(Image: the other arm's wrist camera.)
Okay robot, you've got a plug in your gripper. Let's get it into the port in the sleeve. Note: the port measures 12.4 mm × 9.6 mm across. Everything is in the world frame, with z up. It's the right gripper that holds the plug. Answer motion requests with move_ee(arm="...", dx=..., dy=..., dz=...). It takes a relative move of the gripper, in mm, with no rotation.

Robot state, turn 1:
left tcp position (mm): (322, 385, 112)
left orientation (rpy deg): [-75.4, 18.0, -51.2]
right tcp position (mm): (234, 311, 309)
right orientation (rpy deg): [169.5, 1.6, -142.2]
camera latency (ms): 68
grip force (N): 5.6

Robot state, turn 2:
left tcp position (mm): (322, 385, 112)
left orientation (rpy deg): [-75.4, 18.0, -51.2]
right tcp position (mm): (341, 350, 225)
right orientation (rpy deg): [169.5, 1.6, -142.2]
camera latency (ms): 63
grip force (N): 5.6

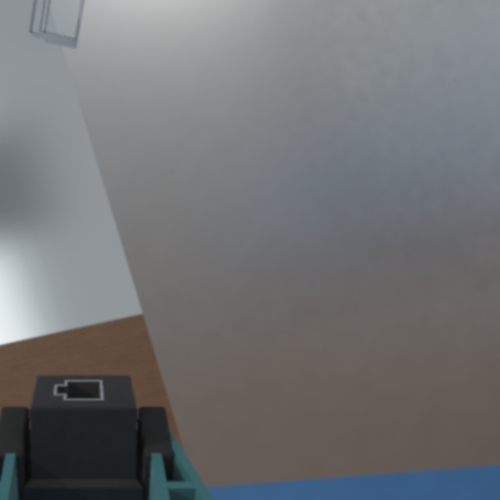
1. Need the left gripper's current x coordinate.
322
